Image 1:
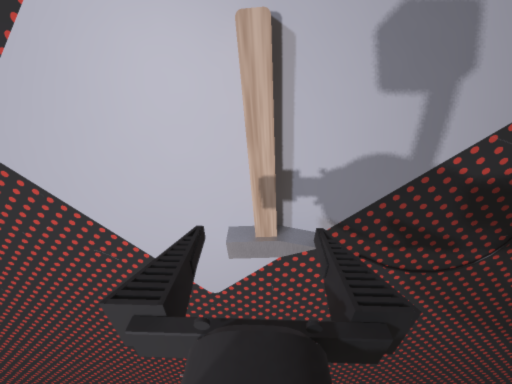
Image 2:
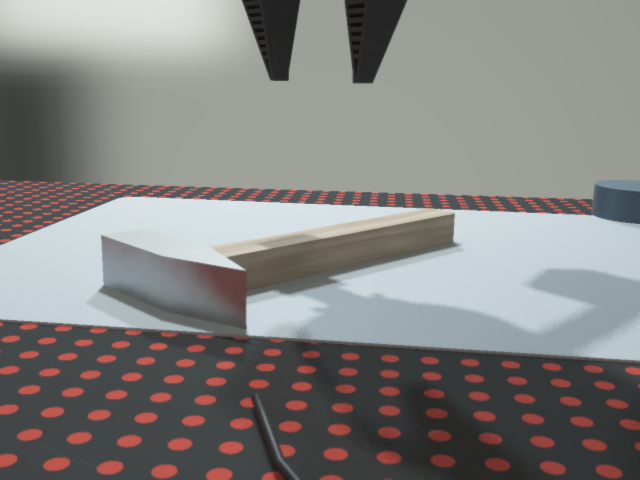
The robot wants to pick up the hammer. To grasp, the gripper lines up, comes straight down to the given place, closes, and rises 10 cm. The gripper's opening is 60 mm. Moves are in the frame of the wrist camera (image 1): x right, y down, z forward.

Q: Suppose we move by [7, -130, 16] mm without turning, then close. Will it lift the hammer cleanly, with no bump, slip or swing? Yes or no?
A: No

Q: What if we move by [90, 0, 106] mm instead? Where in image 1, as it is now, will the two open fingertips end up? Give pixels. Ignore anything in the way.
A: [317, 213] and [376, 214]

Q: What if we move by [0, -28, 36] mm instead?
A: [216, 182] and [301, 184]
